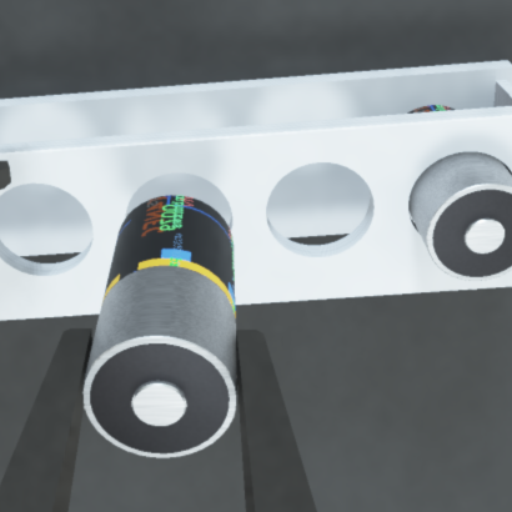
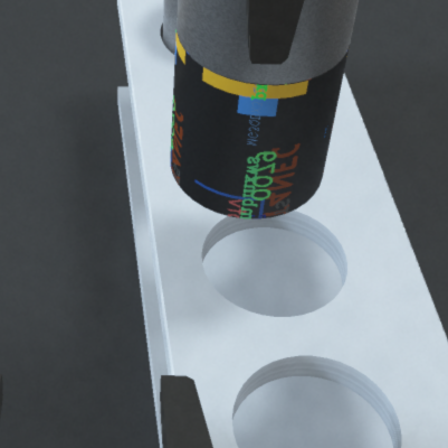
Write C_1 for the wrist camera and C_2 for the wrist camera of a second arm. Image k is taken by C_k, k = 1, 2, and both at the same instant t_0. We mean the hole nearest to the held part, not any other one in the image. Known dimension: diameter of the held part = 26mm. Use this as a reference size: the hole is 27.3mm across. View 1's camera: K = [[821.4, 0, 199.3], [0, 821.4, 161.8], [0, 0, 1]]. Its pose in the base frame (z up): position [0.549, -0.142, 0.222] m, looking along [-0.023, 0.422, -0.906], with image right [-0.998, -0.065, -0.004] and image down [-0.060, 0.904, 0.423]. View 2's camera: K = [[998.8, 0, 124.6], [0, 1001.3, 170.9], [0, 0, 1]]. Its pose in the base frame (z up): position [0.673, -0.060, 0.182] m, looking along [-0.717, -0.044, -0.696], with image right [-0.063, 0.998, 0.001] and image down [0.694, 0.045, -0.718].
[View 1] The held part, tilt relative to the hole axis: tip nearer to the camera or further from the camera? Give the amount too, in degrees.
0°
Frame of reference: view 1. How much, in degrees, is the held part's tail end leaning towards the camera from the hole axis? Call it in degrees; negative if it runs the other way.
0
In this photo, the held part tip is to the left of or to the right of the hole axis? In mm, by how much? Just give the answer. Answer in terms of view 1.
Left, 1 mm
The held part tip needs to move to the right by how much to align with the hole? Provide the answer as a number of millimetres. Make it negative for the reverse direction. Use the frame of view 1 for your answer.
+1
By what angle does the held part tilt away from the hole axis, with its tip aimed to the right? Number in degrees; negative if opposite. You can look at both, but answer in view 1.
+1
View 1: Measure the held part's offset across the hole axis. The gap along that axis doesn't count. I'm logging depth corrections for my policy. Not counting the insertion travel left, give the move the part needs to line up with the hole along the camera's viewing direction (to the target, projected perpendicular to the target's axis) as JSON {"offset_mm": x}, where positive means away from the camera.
{"offset_mm": 7}
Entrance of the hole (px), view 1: [179, 221]
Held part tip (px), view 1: [175, 246]
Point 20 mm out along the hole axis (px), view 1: [176, 263]
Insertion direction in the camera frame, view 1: [0.00, -0.42, 0.91]
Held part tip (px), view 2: [246, 163]
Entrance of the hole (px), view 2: [274, 258]
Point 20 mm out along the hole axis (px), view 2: [286, 183]
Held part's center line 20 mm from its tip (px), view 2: [257, 72]
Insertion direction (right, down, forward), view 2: [0.00, 0.72, 0.70]
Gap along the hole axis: 25 mm
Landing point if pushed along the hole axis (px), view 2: [234, 259]
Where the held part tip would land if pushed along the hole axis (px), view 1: [178, 195]
